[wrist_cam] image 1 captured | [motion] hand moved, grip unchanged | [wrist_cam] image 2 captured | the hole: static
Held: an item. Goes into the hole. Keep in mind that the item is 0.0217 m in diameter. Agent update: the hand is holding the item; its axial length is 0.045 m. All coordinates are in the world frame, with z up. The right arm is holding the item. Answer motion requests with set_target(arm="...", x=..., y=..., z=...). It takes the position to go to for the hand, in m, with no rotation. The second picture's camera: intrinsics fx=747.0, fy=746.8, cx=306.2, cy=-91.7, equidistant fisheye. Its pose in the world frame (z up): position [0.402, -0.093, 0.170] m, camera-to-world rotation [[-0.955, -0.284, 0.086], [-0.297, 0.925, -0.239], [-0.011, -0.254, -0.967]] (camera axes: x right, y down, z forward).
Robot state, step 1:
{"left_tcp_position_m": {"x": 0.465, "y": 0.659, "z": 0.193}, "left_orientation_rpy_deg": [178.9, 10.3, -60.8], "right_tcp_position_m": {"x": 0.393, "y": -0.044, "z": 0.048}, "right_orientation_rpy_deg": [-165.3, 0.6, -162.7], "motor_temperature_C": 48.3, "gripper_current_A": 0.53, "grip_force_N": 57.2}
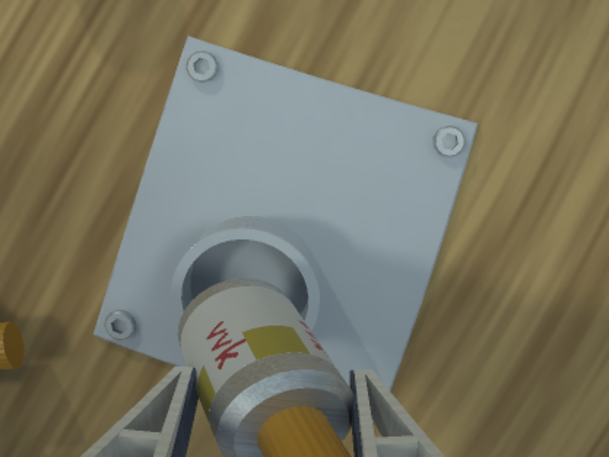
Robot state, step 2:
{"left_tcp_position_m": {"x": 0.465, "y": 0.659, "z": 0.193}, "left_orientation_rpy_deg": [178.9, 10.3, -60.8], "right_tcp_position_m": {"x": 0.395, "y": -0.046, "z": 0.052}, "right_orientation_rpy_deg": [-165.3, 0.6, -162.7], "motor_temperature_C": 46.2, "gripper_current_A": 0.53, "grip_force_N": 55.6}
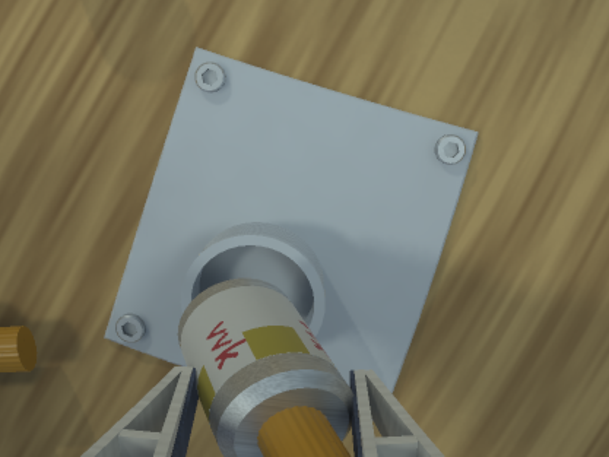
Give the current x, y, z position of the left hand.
{"x": 0.465, "y": 0.659, "z": 0.193}
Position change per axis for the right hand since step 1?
{"x": 0.002, "y": -0.002, "z": 0.004}
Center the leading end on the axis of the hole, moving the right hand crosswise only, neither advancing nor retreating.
set_target(arm="right", x=0.393, y=-0.046, z=0.052)
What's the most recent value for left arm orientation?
[178.9, 10.3, -60.8]
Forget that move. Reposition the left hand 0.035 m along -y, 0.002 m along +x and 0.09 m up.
set_target(arm="left", x=0.467, y=0.624, z=0.283)
